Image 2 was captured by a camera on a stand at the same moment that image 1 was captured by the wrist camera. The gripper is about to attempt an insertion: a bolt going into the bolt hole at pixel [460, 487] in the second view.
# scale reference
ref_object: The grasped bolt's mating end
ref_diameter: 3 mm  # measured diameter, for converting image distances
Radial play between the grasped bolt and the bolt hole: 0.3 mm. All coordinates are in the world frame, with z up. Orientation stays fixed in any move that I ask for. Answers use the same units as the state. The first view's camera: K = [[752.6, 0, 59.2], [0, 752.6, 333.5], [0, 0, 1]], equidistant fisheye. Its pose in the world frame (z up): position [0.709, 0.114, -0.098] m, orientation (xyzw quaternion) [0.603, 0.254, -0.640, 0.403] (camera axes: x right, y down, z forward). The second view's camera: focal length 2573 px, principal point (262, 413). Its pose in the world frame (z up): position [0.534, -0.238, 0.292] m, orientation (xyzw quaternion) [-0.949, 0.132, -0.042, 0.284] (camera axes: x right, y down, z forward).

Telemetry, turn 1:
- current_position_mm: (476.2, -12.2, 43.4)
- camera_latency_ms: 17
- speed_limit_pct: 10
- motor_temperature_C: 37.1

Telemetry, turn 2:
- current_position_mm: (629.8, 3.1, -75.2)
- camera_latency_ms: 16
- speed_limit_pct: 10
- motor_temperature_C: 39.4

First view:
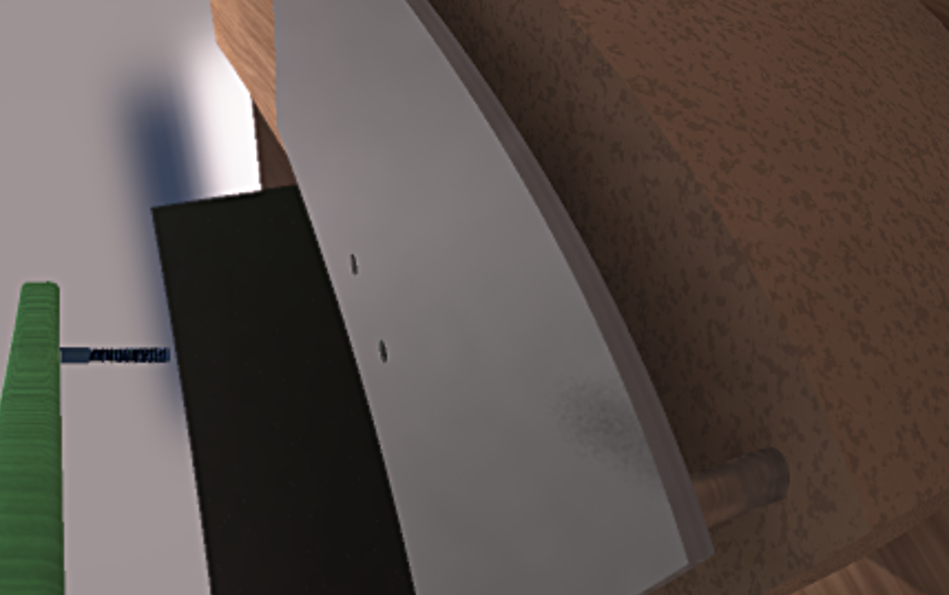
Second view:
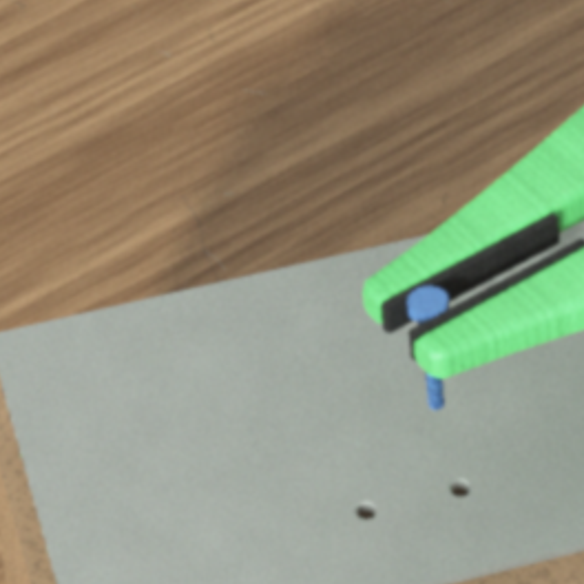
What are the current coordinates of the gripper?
(629.8, 3.1, -75.2)
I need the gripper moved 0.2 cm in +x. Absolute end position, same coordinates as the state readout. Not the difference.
(631.8, 3.1, -75.2)
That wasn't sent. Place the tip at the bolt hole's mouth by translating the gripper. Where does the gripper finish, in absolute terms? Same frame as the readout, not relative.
(638.0, 5.9, -112.0)
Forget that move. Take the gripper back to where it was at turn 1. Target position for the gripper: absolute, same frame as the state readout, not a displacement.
(476.2, -12.2, 43.4)
